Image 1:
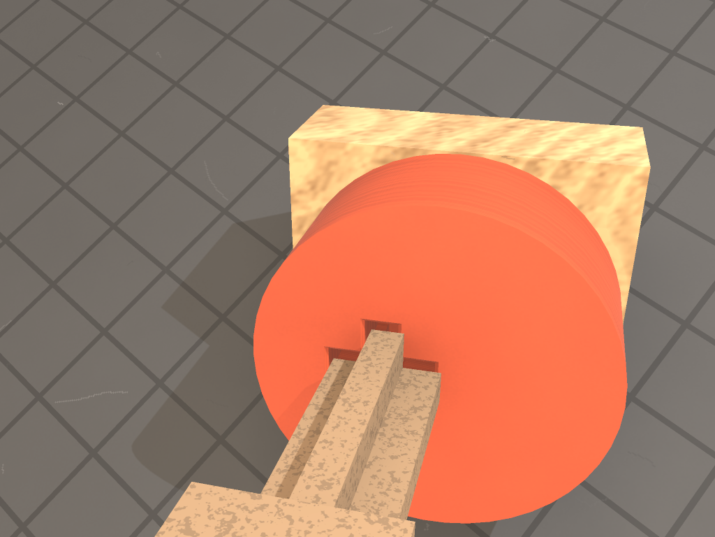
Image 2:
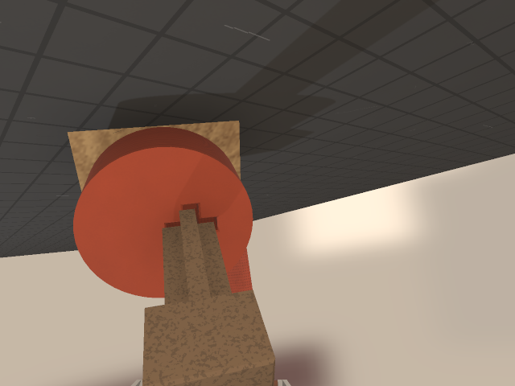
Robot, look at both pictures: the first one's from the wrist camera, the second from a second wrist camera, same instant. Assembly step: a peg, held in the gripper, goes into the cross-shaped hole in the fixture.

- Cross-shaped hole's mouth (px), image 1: [380, 371]
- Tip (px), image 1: [387, 377]
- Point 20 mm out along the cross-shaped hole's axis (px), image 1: [361, 416]
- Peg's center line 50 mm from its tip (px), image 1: [336, 502]
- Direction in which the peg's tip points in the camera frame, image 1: [0.24, -0.40, 0.89]
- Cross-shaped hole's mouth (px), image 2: [192, 227]
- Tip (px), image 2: [188, 229]
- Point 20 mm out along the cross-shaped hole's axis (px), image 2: [196, 246]
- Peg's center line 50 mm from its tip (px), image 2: [197, 292]
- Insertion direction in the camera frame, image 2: [-0.25, -0.43, 0.87]
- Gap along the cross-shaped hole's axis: 2.2 mm
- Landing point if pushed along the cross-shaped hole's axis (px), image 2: [188, 227]
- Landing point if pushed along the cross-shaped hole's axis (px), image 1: [389, 372]

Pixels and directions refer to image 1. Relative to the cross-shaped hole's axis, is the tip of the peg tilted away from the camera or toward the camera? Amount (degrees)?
Away, 3°

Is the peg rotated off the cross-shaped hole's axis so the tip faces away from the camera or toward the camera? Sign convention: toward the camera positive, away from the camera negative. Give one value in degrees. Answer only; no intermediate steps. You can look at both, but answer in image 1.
-3

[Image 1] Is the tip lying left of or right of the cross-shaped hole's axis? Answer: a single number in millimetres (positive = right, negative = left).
2.3

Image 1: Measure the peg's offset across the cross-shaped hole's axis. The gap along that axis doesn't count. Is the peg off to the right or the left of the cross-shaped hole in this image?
The right

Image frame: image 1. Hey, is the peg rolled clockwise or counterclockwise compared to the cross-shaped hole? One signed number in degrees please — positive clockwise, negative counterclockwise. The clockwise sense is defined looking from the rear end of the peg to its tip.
0

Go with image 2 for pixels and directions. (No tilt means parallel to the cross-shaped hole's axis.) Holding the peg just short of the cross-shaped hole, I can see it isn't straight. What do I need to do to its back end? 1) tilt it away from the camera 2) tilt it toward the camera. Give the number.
2

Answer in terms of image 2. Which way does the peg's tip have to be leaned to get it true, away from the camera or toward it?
Away
